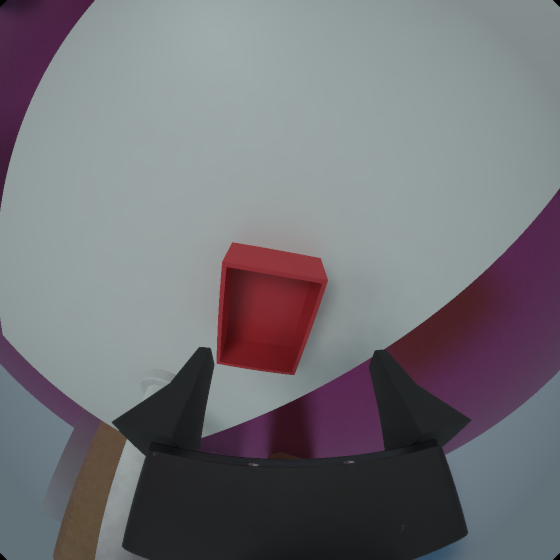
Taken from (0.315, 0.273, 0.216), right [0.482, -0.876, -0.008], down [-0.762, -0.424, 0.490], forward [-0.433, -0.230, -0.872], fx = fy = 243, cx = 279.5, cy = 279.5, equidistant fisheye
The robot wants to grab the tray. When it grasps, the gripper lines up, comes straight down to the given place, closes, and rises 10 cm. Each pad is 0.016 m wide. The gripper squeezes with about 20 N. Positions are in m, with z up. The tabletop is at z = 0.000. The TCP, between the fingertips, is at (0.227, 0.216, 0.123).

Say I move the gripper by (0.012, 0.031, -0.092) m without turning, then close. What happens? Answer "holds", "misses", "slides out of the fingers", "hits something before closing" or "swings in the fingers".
slides out of the fingers
